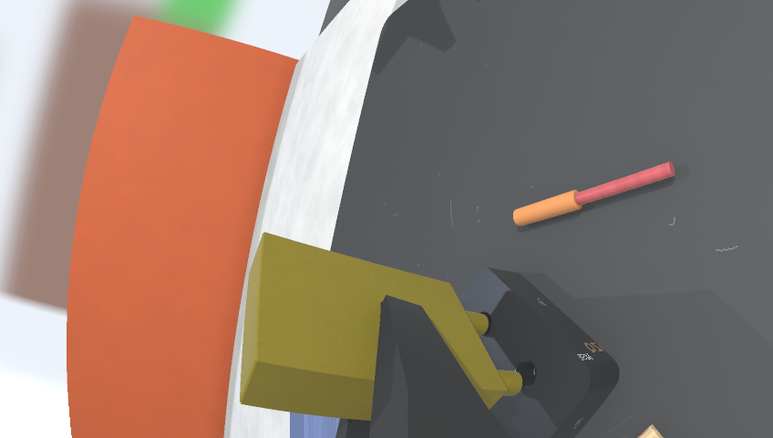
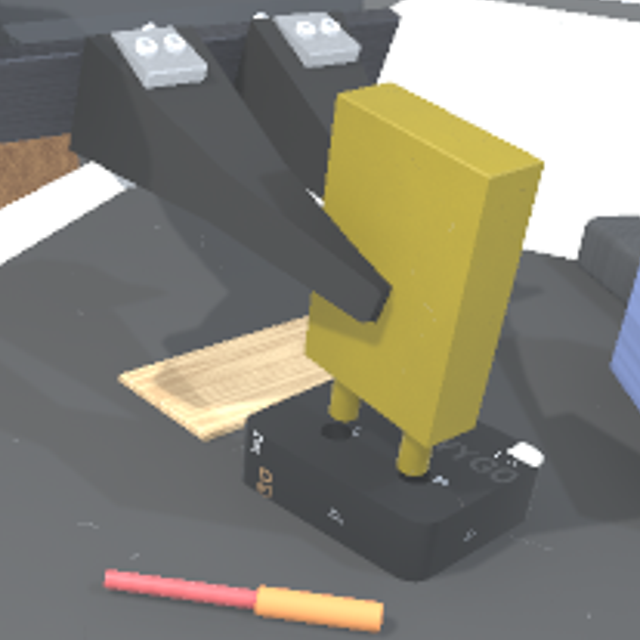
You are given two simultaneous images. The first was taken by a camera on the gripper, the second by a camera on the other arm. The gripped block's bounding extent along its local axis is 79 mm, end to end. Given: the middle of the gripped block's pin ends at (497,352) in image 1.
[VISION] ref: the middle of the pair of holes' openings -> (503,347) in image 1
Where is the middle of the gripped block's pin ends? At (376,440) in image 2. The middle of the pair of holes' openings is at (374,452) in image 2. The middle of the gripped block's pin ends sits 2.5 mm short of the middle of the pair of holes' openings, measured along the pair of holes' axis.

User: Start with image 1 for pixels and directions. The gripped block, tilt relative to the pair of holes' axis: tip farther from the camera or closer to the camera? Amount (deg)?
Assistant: 1.4 deg closer
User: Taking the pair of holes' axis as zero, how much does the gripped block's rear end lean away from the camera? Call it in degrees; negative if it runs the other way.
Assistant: +1.4
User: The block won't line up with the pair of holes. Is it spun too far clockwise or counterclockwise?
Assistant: It's spun 6.9° too far clockwise.
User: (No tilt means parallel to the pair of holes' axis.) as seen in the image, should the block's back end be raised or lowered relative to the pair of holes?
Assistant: it should be lowered.
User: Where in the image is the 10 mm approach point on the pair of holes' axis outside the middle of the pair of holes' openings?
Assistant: (481,347)
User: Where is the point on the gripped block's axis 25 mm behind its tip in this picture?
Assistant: (436,344)
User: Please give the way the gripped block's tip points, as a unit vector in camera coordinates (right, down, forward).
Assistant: [0.88, 0.28, 0.39]
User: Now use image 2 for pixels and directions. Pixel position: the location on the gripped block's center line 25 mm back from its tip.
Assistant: (393,355)
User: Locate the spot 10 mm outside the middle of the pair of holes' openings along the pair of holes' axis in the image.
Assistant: (380,418)
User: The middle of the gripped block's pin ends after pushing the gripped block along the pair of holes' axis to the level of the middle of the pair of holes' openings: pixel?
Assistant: (375,449)
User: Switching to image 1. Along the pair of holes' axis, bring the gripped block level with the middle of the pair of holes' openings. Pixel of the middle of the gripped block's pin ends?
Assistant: (502,352)
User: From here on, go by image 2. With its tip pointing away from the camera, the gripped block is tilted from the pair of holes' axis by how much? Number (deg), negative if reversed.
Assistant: +5.3
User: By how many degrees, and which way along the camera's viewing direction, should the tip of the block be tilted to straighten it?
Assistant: 5.3° toward the camera
